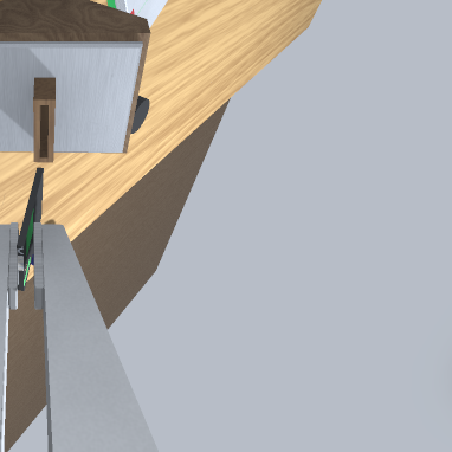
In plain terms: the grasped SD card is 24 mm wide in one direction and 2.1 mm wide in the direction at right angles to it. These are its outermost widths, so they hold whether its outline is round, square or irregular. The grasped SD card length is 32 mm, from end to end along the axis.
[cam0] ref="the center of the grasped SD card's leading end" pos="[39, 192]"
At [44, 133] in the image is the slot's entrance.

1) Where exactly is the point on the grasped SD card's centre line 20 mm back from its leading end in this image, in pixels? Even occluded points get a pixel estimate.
[28, 238]
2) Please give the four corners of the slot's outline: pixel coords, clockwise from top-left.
[39, 105], [48, 105], [47, 158], [39, 158]
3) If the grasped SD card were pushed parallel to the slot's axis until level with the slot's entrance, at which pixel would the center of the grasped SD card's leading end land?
[41, 139]
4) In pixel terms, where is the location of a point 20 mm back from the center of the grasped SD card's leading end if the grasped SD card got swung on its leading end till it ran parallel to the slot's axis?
[38, 239]
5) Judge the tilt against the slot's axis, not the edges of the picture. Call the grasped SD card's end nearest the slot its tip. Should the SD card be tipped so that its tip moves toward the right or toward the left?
Its tip should move toward the left.
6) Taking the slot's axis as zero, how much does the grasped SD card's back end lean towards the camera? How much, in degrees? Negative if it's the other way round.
0
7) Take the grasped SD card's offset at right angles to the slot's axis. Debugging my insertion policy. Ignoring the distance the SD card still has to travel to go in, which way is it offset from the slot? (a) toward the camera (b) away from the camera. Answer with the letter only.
b
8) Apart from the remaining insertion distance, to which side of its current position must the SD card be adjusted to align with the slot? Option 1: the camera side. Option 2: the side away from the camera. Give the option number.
1
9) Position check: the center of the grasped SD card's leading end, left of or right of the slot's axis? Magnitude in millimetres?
1.0 mm left
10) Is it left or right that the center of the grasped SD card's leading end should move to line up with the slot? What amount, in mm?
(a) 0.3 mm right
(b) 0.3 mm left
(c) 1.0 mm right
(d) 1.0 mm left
c
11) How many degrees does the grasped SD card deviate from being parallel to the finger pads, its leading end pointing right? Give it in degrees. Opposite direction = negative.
+11
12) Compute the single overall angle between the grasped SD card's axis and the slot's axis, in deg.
9
